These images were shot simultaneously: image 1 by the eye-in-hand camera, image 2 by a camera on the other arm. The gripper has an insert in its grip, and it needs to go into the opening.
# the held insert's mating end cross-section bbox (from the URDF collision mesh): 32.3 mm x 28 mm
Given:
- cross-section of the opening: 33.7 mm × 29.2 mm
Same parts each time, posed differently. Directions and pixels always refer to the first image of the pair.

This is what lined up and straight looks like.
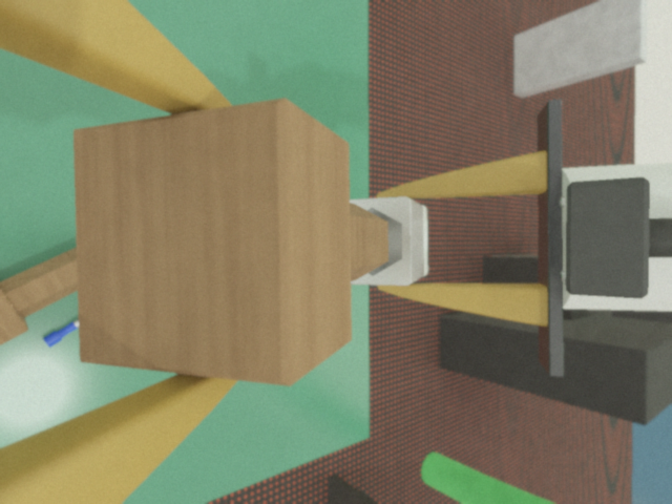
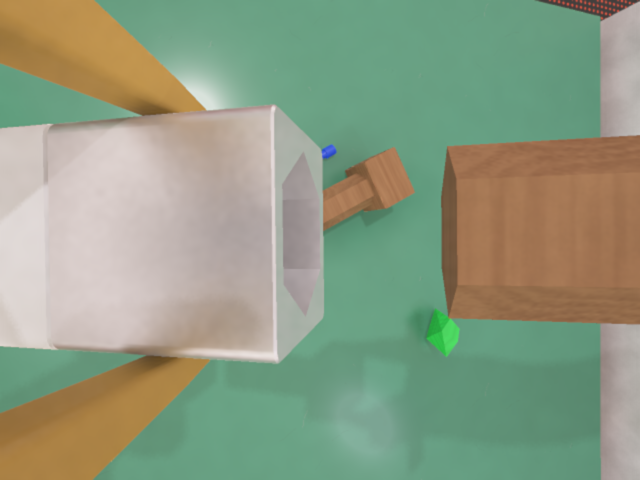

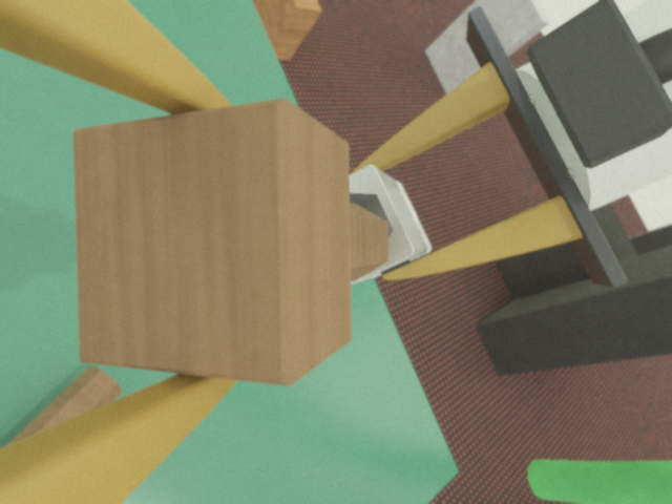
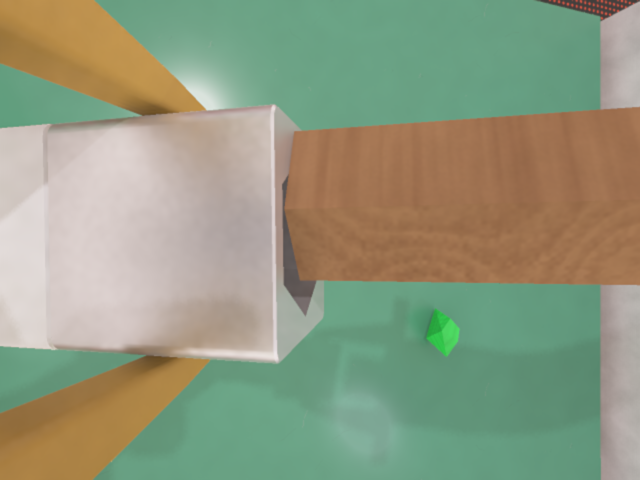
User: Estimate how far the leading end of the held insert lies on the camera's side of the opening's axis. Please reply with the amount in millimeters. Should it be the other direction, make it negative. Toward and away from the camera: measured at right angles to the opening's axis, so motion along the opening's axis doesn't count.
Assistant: 0.9

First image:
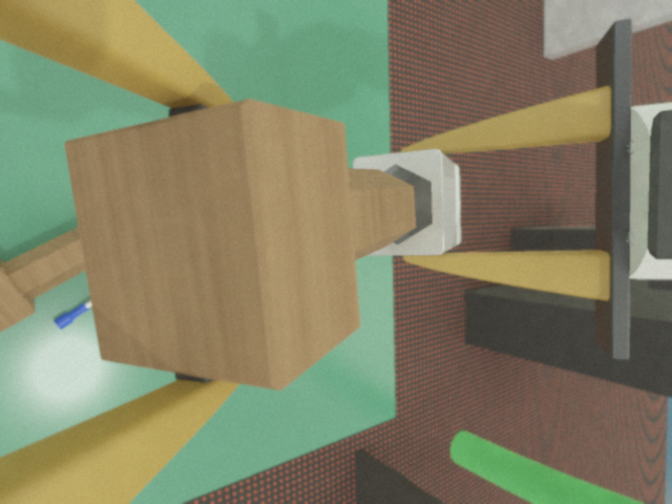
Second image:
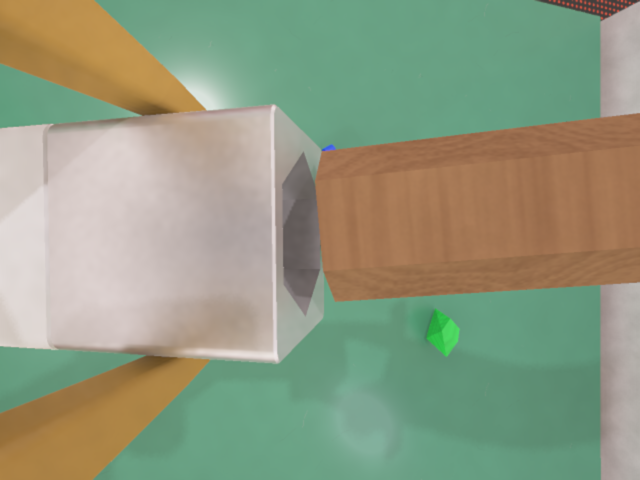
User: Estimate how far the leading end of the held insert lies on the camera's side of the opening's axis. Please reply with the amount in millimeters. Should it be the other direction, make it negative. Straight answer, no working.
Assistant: -5.1
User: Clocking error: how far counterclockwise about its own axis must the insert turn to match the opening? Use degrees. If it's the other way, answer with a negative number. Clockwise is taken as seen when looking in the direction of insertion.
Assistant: -1

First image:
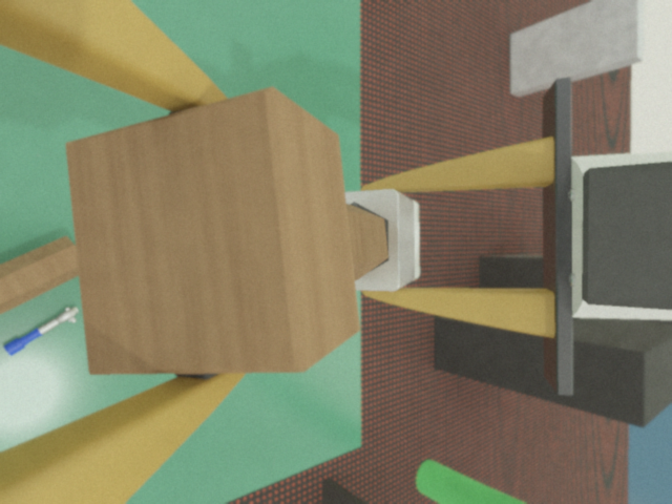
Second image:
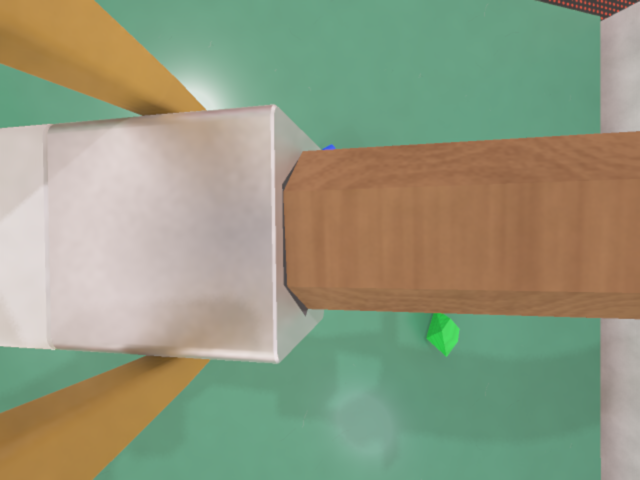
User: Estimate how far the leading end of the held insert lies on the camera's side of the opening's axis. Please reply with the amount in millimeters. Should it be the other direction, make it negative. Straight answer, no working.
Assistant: -0.2
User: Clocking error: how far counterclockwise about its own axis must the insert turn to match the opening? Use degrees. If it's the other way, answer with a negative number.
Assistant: -6
